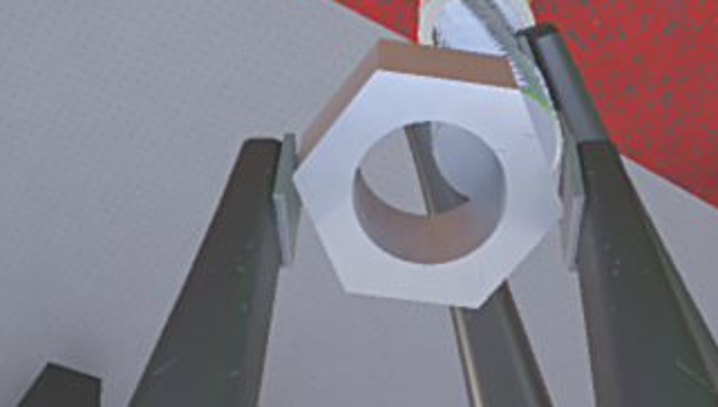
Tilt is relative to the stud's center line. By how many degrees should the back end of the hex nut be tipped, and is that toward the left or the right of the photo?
2°, toward the left.
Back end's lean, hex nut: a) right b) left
a
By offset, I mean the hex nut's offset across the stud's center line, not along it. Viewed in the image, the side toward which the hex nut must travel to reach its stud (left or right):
Right
